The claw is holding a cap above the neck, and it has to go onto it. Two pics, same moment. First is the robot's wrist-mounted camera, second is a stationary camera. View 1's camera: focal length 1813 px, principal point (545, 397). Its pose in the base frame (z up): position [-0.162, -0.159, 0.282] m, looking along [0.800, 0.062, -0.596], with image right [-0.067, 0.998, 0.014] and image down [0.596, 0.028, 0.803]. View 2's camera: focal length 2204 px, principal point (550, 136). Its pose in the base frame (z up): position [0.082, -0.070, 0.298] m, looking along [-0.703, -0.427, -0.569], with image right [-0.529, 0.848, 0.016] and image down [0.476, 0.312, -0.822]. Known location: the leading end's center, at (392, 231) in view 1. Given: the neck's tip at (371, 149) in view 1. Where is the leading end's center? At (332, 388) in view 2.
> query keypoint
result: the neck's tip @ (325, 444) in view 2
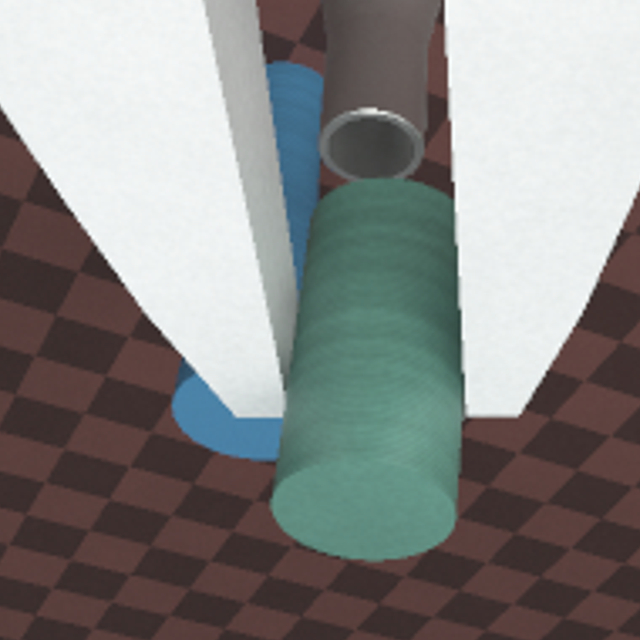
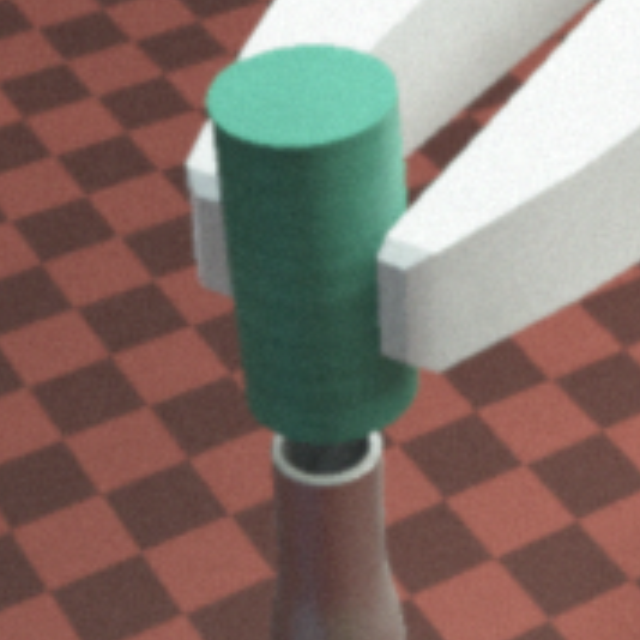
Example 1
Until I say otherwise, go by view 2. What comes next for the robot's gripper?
Swing the cap's tail end 2° to the right, pivoting on its leading end. Move the cap 0.09 cm to the left and 0.26 cm further from the camera. Then push it straight on.
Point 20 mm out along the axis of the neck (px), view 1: (361, 310)
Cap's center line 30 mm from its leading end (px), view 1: (365, 500)
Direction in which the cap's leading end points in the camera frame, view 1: [0.03, -0.81, 0.59]
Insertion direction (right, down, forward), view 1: [-0.01, -0.80, 0.60]
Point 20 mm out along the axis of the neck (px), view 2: (316, 274)
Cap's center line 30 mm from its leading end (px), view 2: (304, 104)
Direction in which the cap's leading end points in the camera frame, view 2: [0.02, 0.83, 0.56]
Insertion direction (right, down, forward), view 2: [-0.02, 0.82, 0.57]
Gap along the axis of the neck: 0.91 cm
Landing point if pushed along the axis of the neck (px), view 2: (336, 463)
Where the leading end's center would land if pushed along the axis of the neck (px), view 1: (395, 161)

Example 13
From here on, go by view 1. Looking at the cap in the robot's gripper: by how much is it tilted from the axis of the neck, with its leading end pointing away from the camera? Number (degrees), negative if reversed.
-1
